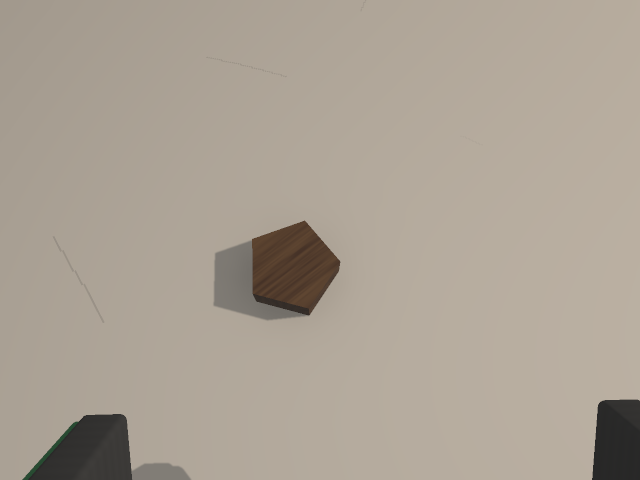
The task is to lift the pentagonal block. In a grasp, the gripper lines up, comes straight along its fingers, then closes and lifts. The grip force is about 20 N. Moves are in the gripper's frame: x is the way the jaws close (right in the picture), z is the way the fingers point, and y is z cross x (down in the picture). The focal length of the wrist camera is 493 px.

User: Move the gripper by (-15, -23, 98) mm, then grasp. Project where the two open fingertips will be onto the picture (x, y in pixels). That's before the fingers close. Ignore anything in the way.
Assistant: (175, 262) and (418, 257)

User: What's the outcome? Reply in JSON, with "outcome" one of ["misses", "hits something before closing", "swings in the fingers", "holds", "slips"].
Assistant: {"outcome": "holds"}

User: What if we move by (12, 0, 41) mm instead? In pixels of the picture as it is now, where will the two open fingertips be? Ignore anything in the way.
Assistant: (224, 378) and (554, 369)

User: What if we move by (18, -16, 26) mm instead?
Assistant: (233, 342) and (607, 332)

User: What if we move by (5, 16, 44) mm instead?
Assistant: (205, 424) and (523, 415)
